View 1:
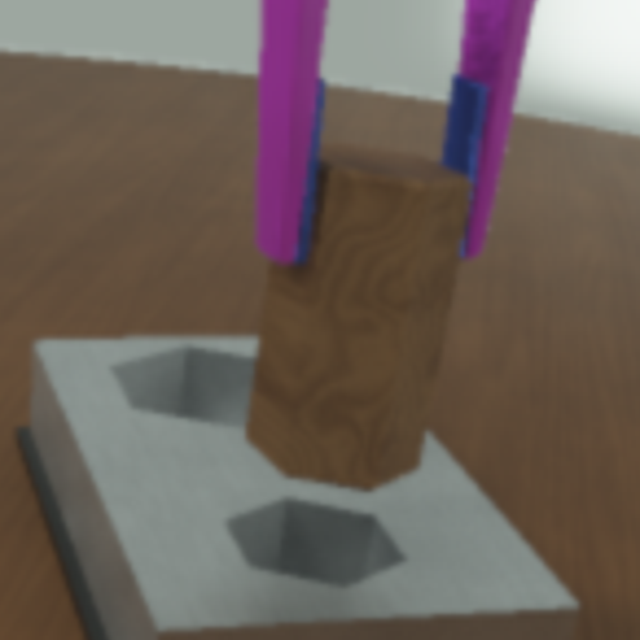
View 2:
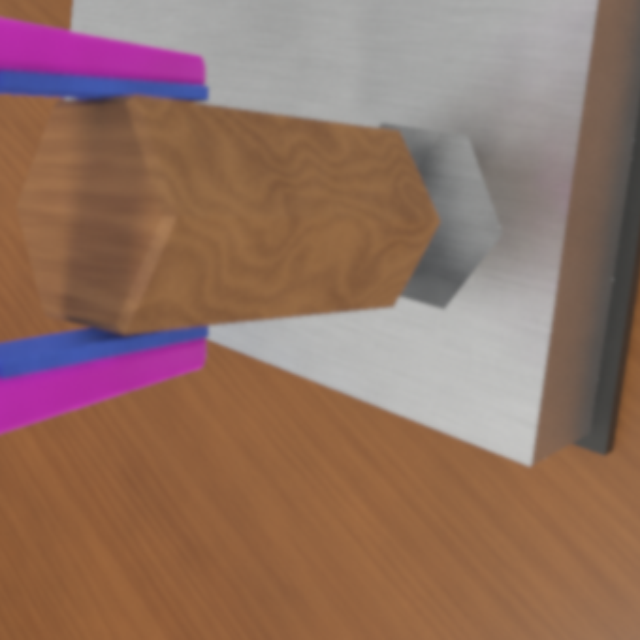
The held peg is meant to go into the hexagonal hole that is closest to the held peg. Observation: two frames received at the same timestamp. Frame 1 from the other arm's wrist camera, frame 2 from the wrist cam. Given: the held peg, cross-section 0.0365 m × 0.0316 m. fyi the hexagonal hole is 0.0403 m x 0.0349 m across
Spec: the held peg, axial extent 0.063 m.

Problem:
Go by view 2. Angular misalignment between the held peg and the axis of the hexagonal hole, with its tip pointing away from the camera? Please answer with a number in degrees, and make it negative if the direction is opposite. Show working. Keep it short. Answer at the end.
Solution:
If it were straight, the held peg would be seen about 35° from end-on
It's seen about 37° from end-on
Its tail end leans 37 - 35 = 2° further from the camera, so its tip points nearer to the camera
Final answer: -2
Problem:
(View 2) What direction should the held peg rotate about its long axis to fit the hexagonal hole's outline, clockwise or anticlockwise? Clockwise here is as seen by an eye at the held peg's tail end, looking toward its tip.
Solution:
clockwise
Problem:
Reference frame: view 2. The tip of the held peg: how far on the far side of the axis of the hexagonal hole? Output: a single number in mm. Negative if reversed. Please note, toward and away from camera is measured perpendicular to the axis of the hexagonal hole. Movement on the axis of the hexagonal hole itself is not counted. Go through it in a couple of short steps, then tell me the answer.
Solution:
View 2: tip at [359, 216], hexagonal hole at [412, 213]
View 1: tip at [331, 458], hexagonal hole at [314, 540]
Let g be the gap along the axis, d the offset away from view 2's camera, and s the offset downward in view 2
s ≈ -0.3 mm
In view 2 it looks 9.6 mm out along the axis: 0.53 g + 0.85 d = 9.6
In view 1 it looks 17.3 mm out along the axis: 0.88 g + 0.37 d - 0.28 s = 17.3
Solving: g = 20.1 mm, d = -1.2 mm
Final answer: -1.2
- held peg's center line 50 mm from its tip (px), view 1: [370, 224]
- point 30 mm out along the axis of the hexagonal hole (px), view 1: [332, 411]
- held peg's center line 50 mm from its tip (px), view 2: [154, 212]
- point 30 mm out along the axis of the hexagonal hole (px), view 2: [321, 221]
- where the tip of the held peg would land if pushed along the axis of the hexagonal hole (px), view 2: [417, 211]
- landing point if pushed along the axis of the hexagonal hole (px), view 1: [319, 542]
